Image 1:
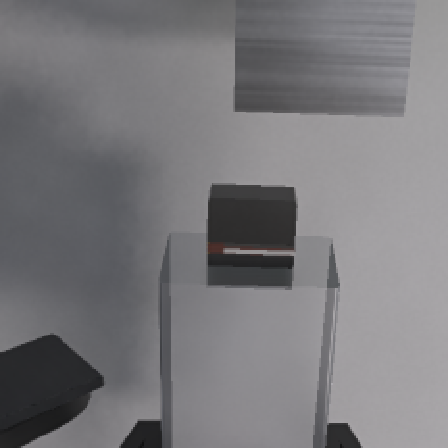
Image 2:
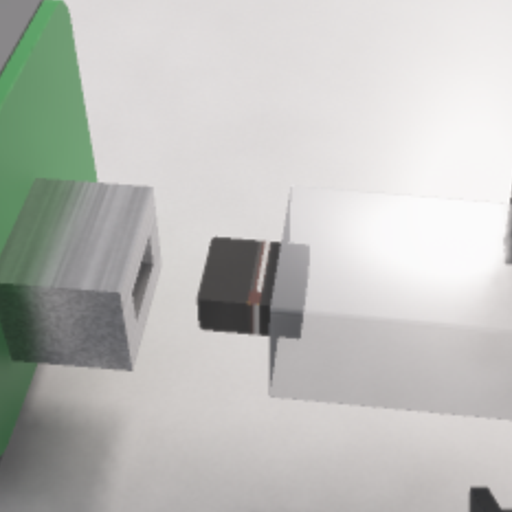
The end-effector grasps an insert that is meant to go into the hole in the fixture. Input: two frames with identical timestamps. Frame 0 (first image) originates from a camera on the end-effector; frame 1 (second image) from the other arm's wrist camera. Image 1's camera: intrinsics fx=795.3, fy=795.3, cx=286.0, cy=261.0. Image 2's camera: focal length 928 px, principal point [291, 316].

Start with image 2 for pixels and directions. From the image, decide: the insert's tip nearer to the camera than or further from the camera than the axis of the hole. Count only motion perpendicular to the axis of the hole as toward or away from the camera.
Nearer

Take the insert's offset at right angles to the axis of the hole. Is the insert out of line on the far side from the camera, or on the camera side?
On the camera side, 10.7 mm.

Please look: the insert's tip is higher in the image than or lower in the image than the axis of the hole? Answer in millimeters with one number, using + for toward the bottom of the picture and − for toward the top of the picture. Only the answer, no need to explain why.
-0.1

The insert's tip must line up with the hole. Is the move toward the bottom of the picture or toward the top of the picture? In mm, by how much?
Down, 0.1 mm

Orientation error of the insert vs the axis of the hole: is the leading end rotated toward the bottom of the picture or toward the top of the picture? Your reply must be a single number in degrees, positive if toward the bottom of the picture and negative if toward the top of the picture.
-1
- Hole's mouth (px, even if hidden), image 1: [315, 99]
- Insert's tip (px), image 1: [252, 191]
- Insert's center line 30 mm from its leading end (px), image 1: [245, 394]
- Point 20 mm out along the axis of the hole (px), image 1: [306, 243]
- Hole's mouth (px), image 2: [143, 277]
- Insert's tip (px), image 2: [205, 282]
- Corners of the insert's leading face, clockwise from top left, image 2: [211, 238], [212, 267], [198, 327], [196, 298]
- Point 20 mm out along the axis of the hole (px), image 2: [294, 289]
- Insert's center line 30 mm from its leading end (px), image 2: [457, 305]
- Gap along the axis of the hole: 9.8 mm
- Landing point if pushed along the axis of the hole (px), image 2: [124, 275]
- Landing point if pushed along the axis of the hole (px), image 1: [255, 113]
